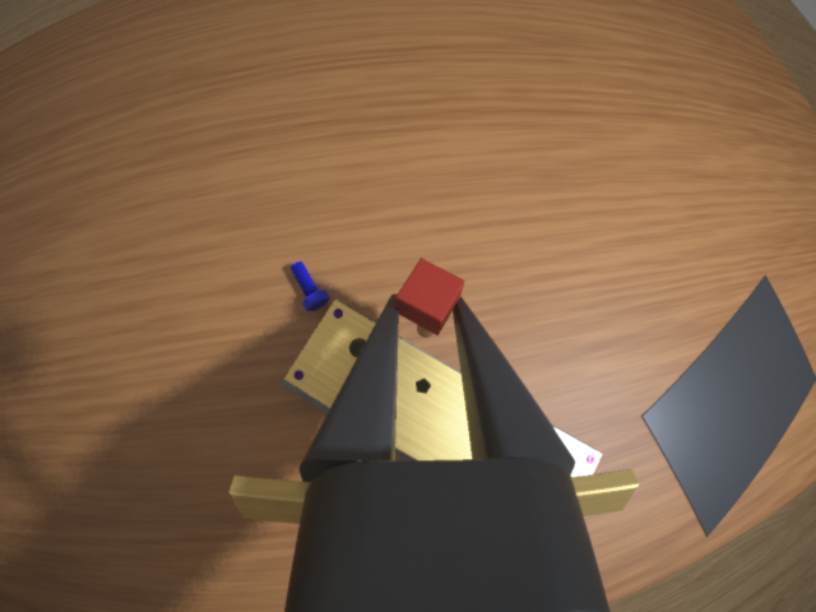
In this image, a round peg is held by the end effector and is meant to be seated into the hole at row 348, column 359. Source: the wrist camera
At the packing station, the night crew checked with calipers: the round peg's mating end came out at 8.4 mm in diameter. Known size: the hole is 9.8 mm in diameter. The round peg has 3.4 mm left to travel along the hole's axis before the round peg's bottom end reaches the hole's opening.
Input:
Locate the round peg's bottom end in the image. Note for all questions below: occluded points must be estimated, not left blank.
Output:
[425, 329]
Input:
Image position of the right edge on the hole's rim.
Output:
[369, 348]
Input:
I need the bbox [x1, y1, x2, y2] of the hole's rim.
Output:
[348, 338, 369, 358]
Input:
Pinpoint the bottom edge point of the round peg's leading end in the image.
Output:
[425, 337]
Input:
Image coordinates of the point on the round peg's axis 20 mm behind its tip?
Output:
[427, 314]
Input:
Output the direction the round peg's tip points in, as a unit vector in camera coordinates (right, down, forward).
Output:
[0.00, 0.37, 0.93]
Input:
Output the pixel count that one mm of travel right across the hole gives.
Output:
2.1
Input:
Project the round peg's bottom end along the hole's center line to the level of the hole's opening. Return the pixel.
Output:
[424, 330]
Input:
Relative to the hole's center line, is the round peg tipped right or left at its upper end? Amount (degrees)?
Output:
Left, 4 degrees
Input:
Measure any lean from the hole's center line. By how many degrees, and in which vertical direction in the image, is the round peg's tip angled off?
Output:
6° down
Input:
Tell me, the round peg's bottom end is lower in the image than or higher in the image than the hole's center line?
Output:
Higher
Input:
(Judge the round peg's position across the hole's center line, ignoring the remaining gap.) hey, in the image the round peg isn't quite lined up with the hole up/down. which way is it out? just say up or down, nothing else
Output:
up
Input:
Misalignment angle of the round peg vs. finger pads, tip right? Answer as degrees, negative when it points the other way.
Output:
0
